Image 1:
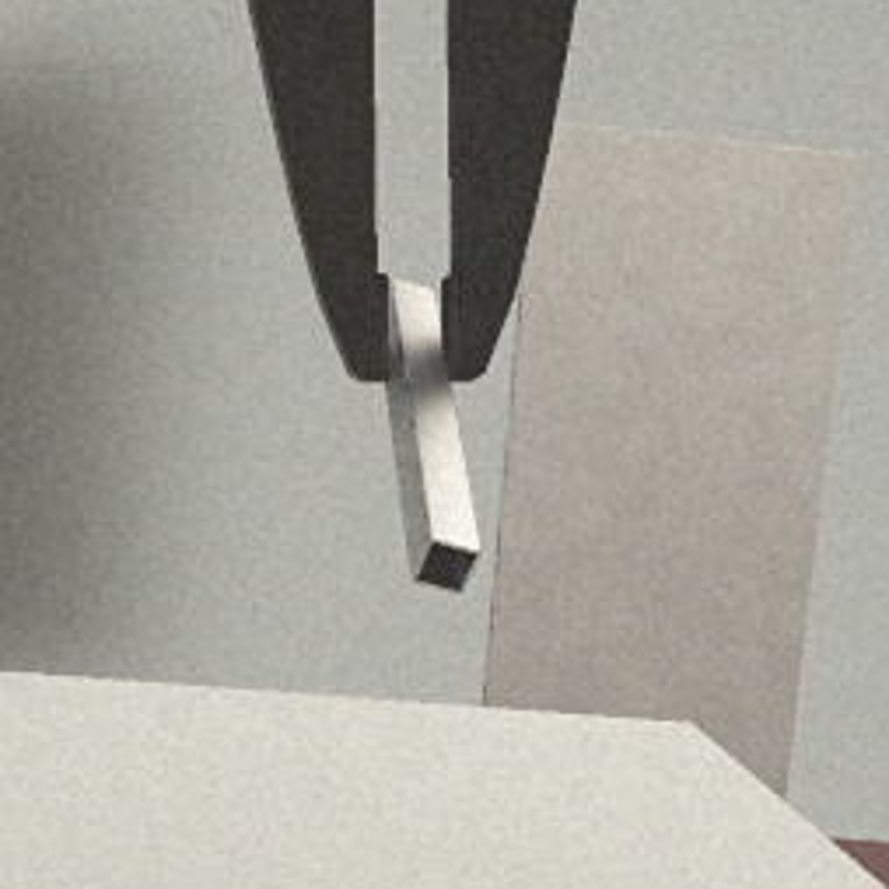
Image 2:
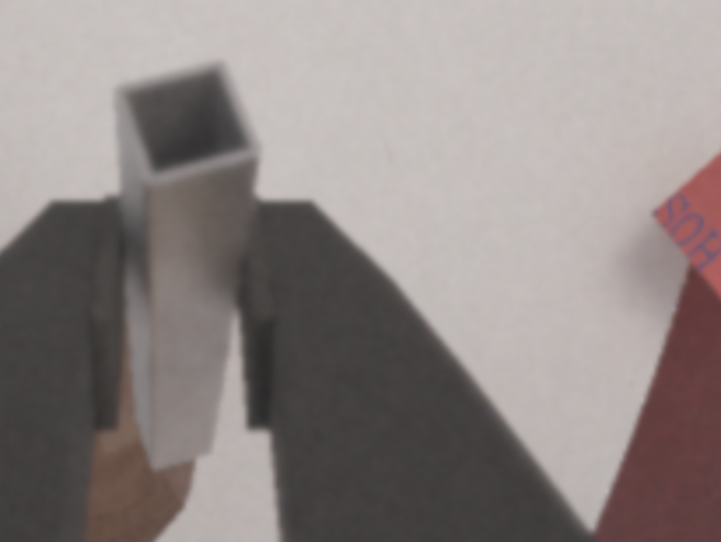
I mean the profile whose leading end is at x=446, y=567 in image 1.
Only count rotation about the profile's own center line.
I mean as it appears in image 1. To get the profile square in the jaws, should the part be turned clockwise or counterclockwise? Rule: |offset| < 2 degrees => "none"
counterclockwise

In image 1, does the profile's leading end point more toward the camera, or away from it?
toward

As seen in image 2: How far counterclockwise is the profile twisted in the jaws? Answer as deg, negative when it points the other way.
18

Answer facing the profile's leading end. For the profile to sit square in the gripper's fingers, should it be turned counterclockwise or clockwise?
counterclockwise

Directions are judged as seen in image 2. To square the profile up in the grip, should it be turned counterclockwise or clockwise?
clockwise
